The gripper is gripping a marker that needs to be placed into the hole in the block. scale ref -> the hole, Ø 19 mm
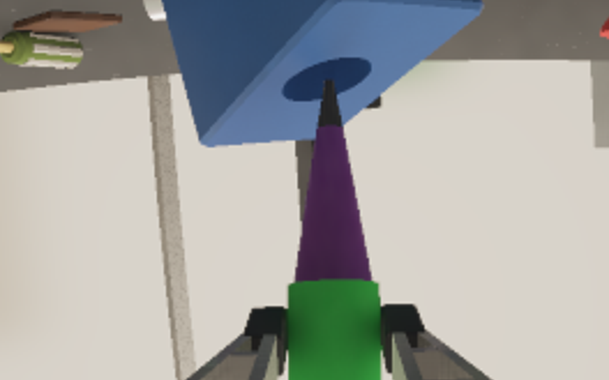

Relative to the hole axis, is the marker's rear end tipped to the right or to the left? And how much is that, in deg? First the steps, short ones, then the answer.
Leading end at (329, 80)
50 mm back along its center line: (334, 333)
If it were straight, that would be at (406, 321)
The difference has a component of 73.5 px to the left
At about 5.34 px/mm, that's 73.5 / 5.34 = 13.8 mm
Its rear end leans asin(13.8 / 50) = 16° that way, so its leading end points to the right
Answer: Left, 16 degrees
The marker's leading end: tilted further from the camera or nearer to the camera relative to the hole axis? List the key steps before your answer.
If it were straight, the marker would be seen about 68° from end-on
It's seen about 70° from end-on
Its rear end leans 70 - 68 = 2° further from the camera, so its leading end points nearer to the camera
Answer: Nearer
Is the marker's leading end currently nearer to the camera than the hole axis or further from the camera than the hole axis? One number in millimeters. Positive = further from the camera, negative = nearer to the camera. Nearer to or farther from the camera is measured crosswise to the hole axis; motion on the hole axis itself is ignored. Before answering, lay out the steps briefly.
Leading end at (329, 80), hole at (327, 80)
Gap along the axis ≈ 1.5 mm
Pushed straight in, it lands at (326, 74)
Its miss has a component of 5.7 px nearer to the camera
Scale that way ≈ 1.9 px/mm
Offset = 5.7 / 1.9 = 3.0 mm
Answer: -3.0
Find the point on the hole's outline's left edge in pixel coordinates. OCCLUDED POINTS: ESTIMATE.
(282, 94)
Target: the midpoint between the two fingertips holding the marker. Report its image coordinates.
(334, 324)
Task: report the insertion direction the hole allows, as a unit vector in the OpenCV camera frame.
[-0.29, -0.95, 0.12]
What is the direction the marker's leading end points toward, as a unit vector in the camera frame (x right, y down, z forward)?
[-0.02, -1.00, 0.06]
